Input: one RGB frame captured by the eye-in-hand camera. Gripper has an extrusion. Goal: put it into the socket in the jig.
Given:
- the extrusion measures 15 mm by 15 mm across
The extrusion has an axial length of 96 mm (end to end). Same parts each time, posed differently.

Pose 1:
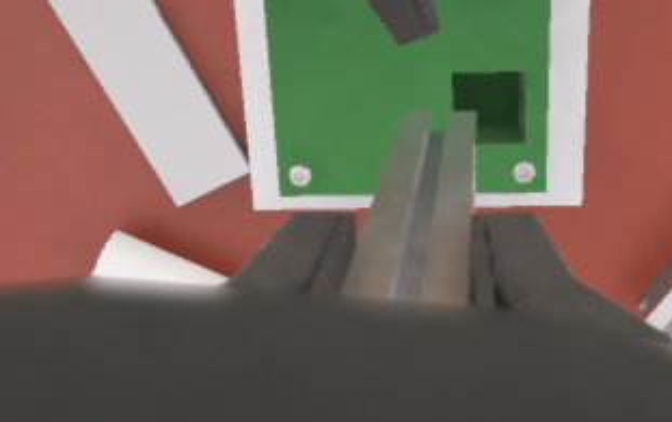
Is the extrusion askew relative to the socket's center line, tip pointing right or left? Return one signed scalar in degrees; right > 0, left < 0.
2
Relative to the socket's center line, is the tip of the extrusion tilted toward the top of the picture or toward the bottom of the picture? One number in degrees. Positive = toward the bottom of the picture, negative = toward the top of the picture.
-1
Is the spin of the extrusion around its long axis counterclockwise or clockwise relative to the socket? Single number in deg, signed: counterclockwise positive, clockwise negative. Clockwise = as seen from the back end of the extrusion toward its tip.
-1
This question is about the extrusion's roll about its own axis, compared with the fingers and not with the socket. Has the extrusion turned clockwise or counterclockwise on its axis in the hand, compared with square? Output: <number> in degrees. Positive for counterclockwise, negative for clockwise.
0
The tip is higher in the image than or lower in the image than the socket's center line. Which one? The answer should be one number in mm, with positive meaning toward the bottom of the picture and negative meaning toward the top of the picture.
2.7
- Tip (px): (439, 146)
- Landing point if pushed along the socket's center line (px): (440, 120)

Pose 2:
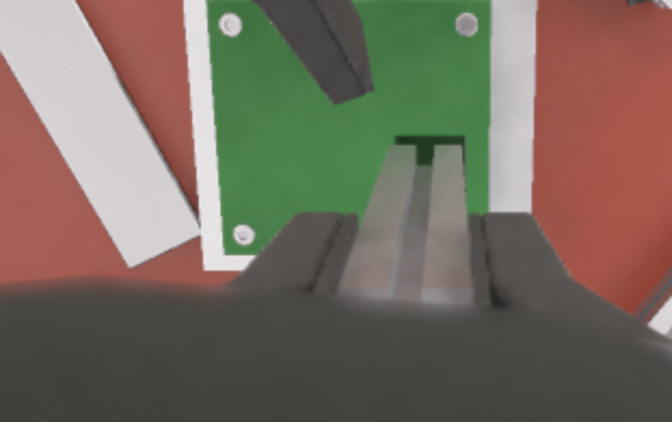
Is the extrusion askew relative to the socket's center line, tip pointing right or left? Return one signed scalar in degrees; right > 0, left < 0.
0
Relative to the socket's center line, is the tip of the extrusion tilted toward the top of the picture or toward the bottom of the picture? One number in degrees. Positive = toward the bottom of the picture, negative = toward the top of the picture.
0
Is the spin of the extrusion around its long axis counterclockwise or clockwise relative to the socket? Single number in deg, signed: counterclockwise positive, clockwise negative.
0
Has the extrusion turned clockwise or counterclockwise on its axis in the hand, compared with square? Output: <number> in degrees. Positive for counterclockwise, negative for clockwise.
0
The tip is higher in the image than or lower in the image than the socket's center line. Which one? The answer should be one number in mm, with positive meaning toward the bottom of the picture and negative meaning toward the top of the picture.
-2.3
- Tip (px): (425, 180)
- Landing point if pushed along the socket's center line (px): (428, 161)

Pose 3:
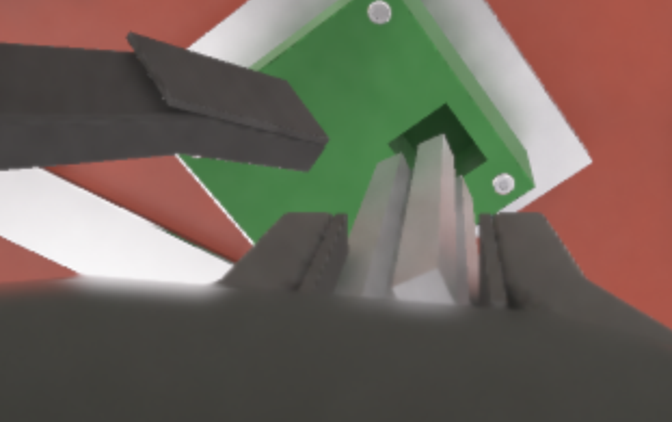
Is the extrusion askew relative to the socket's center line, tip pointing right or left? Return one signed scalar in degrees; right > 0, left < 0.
0
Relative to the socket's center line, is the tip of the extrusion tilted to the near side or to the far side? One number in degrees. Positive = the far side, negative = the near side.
8
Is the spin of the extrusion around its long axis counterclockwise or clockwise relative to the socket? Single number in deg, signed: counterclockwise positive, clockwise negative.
-11
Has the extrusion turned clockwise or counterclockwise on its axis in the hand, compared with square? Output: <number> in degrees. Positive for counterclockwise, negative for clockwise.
24
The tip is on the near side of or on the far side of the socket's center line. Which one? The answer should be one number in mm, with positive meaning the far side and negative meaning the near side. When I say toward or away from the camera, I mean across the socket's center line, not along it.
-0.5
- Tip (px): (425, 180)
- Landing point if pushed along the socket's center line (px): (427, 149)

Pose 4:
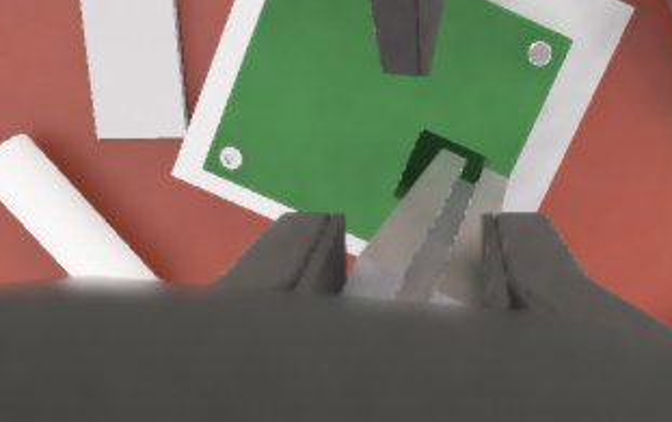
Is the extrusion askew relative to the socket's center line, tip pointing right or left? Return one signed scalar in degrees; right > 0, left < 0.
3
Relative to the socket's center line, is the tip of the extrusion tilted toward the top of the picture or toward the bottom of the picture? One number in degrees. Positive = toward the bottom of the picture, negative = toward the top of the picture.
1
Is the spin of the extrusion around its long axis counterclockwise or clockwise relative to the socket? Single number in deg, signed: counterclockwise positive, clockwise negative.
0
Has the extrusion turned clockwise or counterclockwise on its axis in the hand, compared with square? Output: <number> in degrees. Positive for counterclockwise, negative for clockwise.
-24
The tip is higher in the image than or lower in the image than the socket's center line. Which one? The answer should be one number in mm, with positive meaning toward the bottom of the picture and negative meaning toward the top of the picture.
1.8
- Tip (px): (461, 195)
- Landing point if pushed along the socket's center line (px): (462, 186)

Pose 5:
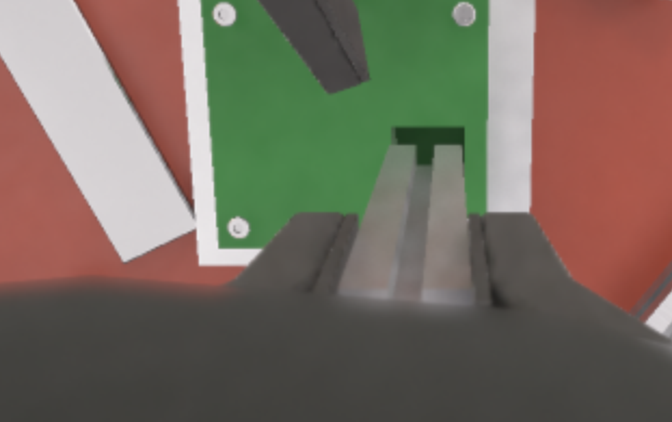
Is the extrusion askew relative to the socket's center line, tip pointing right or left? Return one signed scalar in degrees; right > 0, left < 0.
0
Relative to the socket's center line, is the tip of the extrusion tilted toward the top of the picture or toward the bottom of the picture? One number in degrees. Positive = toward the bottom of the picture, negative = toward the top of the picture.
0
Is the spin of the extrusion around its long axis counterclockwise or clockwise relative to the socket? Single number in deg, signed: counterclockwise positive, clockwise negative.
0
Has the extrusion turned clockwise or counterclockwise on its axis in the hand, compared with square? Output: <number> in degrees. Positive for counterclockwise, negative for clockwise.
0
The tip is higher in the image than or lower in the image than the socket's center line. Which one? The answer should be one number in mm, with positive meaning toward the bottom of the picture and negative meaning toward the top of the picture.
0.0
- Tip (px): (425, 180)
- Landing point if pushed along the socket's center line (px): (427, 163)

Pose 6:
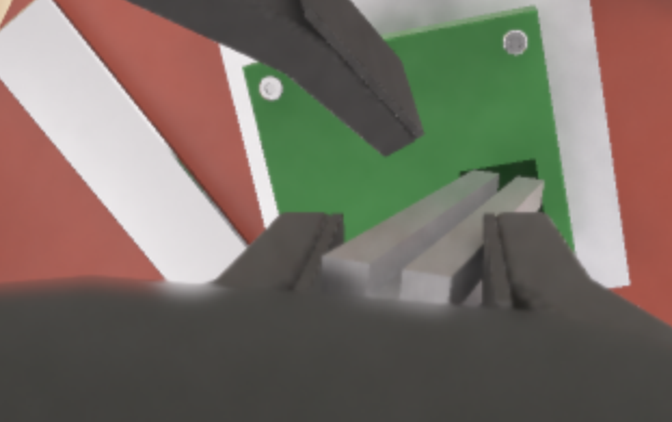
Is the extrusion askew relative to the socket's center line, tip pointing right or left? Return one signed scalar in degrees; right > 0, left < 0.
8
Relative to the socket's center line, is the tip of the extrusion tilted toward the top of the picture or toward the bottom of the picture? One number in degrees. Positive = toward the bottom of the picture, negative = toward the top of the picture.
5
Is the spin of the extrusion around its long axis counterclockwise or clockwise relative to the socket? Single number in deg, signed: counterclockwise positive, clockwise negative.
-17
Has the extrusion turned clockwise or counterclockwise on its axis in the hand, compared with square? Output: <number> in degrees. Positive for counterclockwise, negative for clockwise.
-7
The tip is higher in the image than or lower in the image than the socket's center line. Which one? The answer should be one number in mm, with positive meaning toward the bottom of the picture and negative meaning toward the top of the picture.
0.0
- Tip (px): (503, 210)
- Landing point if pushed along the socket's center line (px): (504, 202)

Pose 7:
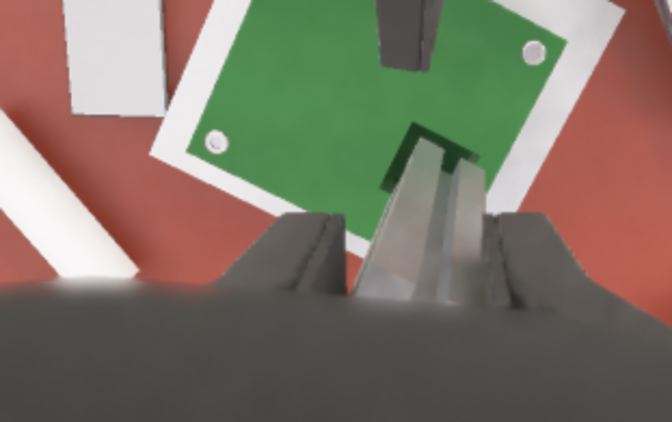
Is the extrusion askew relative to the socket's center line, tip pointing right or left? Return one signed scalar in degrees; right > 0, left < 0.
2
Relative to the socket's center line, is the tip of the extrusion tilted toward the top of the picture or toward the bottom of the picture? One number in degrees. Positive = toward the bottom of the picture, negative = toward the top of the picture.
1
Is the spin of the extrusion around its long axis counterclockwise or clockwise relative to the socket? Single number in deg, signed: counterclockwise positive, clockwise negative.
0
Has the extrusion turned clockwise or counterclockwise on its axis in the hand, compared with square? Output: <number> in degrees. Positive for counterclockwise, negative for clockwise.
-27
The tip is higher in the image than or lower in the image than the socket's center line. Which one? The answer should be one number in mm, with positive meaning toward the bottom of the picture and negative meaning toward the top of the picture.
0.7
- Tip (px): (436, 185)
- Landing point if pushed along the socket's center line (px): (437, 175)
